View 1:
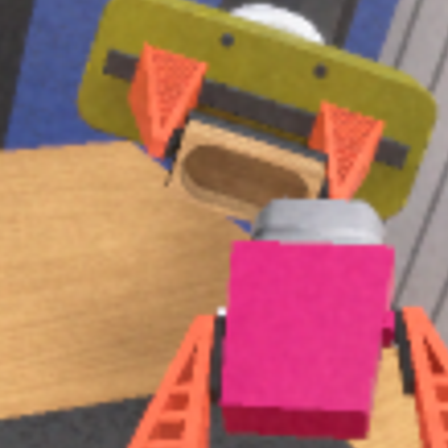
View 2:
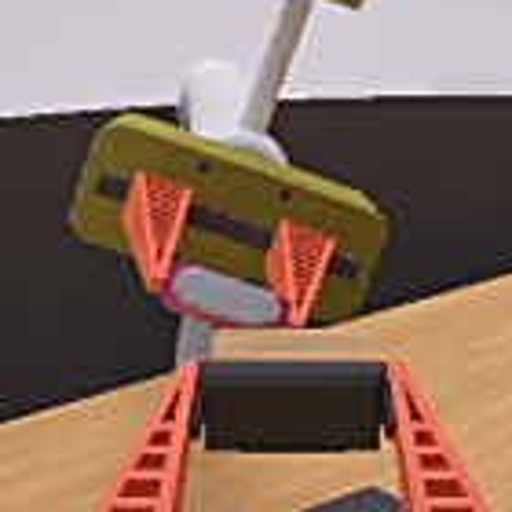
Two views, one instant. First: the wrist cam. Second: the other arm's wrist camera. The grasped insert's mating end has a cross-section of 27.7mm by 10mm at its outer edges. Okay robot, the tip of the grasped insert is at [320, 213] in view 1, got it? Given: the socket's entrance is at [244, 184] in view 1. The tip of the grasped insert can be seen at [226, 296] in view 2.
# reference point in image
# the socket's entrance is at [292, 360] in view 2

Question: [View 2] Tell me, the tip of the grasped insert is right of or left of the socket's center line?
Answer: left

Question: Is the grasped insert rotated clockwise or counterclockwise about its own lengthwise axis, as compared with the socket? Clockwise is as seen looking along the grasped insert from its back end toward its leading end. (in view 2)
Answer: counterclockwise

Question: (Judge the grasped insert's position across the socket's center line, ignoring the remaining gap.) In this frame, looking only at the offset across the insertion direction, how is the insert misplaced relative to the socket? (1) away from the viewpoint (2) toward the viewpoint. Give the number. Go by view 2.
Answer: 2

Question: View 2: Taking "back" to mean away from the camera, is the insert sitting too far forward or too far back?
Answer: too far forward

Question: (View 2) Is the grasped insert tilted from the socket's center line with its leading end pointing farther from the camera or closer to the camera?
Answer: closer

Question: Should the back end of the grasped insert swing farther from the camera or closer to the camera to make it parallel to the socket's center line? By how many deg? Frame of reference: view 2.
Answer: 32° closer
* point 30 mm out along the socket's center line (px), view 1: [240, 214]
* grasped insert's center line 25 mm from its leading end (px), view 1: [309, 302]
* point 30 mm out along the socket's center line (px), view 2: [292, 301]
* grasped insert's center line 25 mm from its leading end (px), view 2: [227, 306]
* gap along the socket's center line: 24 mm
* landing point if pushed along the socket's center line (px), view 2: [219, 344]
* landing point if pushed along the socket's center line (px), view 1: [316, 189]
